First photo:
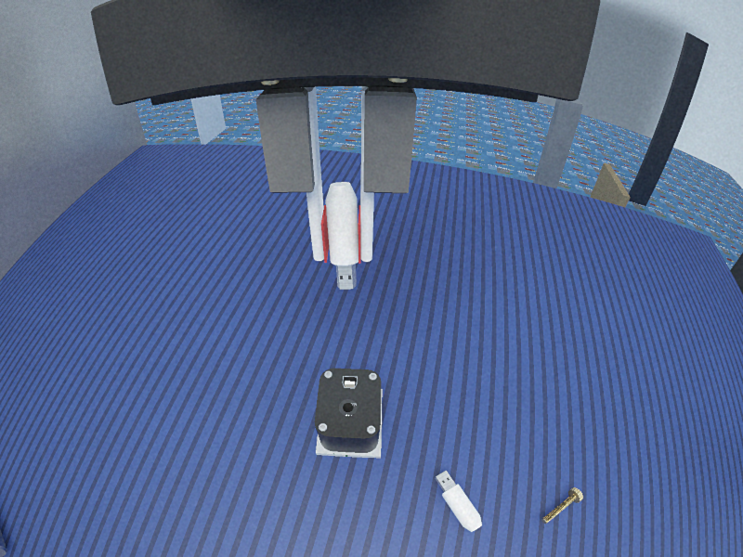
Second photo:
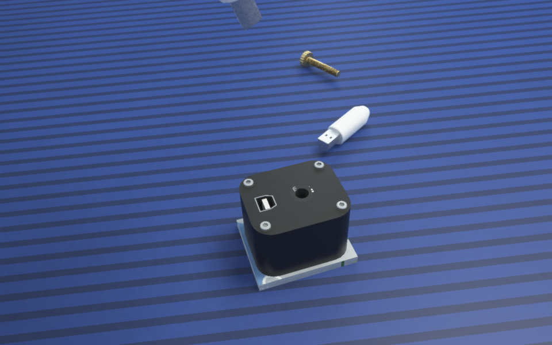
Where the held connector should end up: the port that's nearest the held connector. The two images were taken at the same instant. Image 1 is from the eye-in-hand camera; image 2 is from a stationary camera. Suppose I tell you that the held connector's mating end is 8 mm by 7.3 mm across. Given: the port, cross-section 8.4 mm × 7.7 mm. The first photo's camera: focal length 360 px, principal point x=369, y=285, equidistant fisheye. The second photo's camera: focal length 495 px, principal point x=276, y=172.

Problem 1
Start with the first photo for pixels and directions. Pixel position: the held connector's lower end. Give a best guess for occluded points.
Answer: x=346, y=285
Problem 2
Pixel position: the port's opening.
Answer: x=349, y=382
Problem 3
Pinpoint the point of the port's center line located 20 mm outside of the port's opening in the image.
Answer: x=348, y=366
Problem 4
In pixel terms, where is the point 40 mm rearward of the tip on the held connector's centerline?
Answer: x=340, y=194
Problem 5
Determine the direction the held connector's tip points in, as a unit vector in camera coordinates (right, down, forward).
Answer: [0.04, 0.89, 0.46]
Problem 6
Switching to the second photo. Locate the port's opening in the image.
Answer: x=265, y=202
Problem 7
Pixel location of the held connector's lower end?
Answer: x=250, y=19
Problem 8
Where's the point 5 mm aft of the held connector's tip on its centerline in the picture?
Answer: x=244, y=7
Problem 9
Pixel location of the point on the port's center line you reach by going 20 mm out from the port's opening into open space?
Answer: x=263, y=171
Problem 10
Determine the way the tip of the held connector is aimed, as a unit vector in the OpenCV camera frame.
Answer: [0.34, 0.55, 0.76]
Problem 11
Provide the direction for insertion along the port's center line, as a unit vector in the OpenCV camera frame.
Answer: [0.04, 0.72, 0.69]
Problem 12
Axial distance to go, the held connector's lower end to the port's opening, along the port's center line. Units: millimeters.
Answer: 90 mm
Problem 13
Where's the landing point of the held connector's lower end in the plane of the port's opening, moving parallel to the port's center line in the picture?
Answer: x=265, y=200
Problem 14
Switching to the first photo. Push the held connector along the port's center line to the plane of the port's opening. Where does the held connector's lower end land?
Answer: x=351, y=382
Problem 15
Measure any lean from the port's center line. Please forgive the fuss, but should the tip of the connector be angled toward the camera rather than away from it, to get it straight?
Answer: No
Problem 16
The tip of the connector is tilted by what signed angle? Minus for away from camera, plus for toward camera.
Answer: +20°
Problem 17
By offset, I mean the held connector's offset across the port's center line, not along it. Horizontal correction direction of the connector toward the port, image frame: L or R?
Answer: L
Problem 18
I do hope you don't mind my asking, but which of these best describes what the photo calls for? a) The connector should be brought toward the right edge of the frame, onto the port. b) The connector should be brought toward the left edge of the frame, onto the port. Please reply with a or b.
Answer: b
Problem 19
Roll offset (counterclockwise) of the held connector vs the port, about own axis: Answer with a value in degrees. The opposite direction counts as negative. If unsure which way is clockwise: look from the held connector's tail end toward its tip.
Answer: 1
